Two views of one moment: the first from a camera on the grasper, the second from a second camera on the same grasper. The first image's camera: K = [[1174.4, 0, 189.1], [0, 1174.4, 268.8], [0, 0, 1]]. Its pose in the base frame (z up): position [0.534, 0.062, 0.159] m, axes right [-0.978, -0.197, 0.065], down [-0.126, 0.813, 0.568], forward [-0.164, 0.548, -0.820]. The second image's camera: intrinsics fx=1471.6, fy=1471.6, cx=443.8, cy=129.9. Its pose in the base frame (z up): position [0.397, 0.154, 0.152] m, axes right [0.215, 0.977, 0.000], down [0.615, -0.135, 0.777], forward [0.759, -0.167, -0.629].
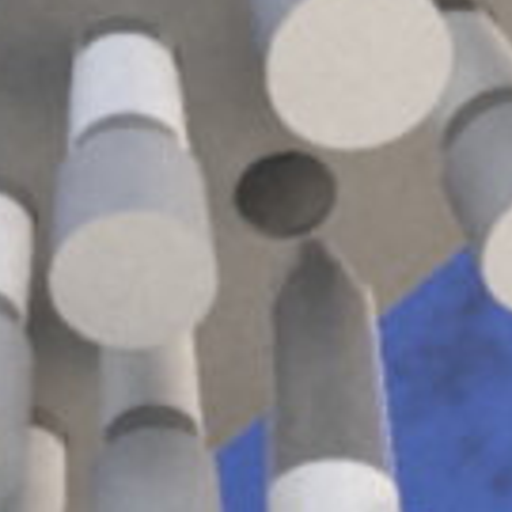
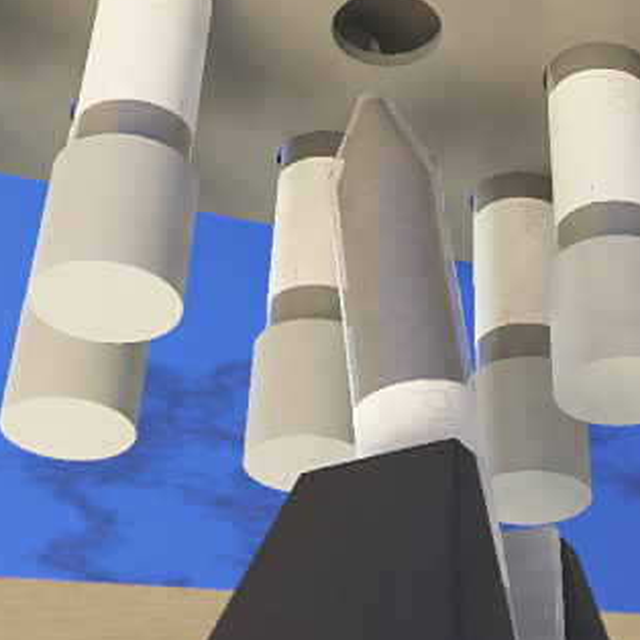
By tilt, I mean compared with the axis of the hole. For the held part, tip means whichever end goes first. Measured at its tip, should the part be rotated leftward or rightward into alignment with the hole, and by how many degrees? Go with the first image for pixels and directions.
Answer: Leftward, 7°
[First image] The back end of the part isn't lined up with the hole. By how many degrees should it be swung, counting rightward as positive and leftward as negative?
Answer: +7°
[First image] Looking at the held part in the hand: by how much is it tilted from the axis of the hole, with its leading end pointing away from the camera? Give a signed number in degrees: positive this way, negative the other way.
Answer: -5
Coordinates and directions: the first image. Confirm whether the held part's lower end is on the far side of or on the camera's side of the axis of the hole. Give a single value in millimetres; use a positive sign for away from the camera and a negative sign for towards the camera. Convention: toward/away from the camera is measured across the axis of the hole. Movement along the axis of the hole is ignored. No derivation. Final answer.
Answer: 0
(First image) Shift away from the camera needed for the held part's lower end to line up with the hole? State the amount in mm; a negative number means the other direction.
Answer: 0
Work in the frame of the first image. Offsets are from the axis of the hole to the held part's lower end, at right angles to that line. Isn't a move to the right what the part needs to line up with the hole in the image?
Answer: No
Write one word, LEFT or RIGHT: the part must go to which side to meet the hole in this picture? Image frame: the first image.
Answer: LEFT
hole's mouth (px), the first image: (285, 195)
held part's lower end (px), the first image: (313, 242)
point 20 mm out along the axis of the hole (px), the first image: (312, 303)
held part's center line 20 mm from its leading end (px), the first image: (323, 384)
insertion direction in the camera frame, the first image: [-0.06, -0.57, 0.82]
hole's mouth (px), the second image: (386, 30)
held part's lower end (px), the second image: (372, 99)
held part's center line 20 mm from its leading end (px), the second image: (396, 275)
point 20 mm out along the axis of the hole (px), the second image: (381, 186)
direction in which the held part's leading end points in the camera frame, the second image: [-0.14, -0.80, 0.59]
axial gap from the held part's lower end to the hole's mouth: 10 mm
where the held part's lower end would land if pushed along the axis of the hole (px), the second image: (375, 22)
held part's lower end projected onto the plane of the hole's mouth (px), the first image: (299, 190)
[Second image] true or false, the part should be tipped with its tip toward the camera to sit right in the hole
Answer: false
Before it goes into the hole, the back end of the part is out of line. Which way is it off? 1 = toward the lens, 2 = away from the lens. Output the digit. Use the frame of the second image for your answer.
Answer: 2
